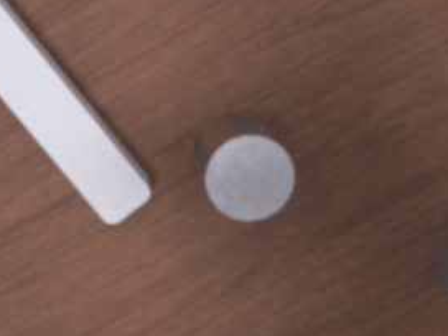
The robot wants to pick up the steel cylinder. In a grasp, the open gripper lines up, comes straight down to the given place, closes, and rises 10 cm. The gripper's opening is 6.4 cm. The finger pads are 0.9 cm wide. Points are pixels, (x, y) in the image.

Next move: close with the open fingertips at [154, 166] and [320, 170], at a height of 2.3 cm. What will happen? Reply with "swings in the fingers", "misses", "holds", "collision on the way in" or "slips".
holds
